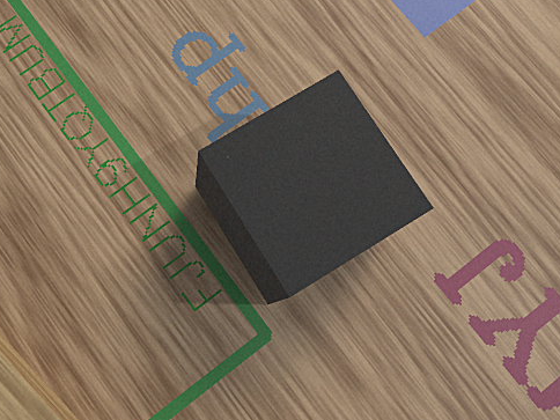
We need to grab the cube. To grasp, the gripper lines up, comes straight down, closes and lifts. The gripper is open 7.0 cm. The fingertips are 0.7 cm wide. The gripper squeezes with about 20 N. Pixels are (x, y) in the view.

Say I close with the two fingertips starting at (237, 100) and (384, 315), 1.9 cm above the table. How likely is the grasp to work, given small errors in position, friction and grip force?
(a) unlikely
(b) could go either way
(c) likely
c
